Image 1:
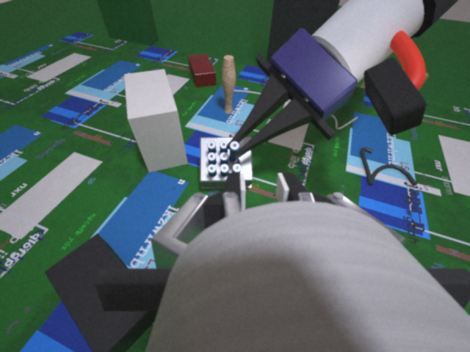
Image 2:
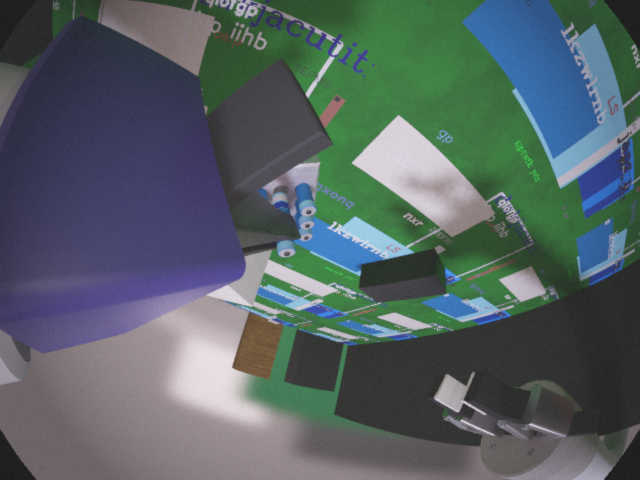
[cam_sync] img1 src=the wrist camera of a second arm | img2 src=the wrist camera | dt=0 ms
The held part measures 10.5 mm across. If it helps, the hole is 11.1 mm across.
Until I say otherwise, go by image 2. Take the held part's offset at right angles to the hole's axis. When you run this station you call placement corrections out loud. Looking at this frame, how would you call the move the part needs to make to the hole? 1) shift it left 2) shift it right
2

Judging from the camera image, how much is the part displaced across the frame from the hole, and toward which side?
1.7 mm toward the left

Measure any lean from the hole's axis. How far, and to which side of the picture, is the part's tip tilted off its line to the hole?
2.1° to the right

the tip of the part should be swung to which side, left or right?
left

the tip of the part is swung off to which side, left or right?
right

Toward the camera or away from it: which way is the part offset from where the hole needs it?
Away
